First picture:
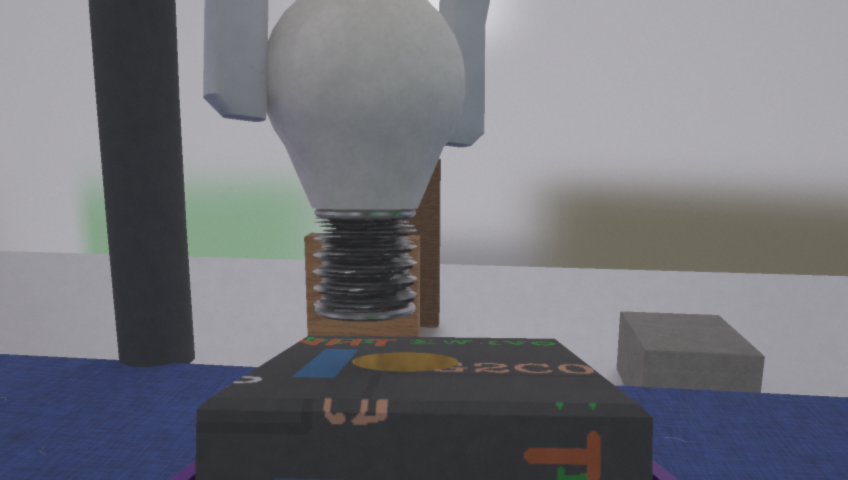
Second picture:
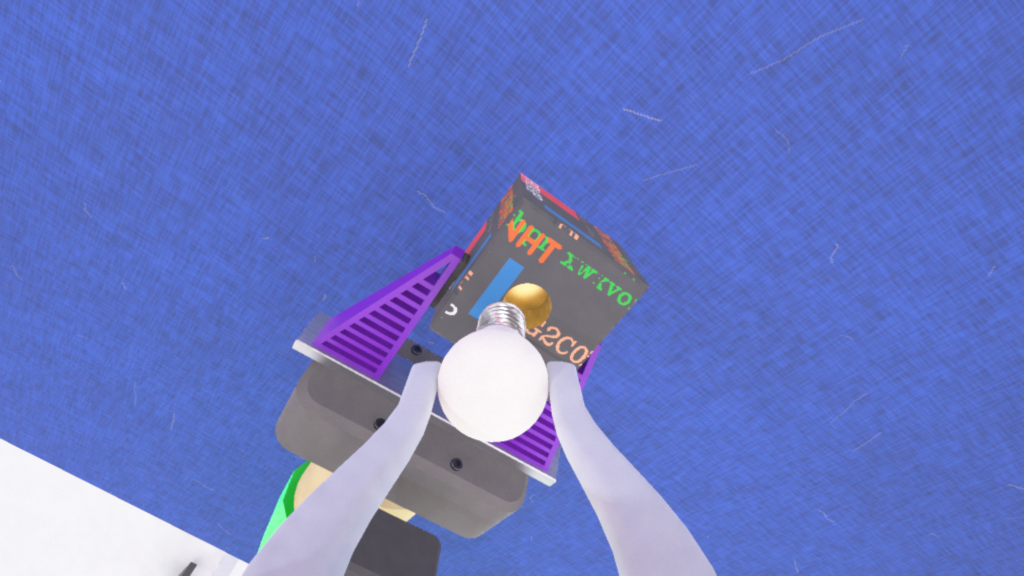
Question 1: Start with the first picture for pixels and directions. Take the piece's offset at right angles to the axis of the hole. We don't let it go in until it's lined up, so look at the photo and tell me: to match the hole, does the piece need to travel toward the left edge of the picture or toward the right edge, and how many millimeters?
Toward the right edge, 6 mm

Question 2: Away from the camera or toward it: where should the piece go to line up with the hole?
Away from it

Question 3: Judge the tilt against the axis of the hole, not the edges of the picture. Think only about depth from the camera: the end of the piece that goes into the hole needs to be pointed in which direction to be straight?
Toward the camera

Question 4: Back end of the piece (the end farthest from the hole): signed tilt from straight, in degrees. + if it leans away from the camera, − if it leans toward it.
-5°
